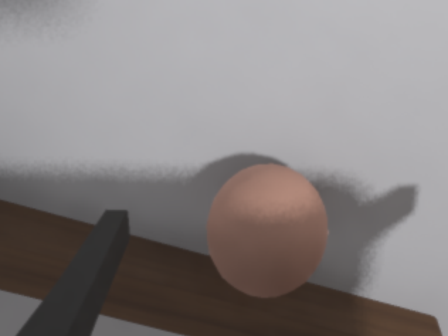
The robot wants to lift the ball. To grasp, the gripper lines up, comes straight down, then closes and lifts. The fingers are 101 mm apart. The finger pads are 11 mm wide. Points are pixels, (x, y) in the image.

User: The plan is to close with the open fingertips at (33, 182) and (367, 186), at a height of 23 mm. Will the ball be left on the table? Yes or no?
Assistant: Yes
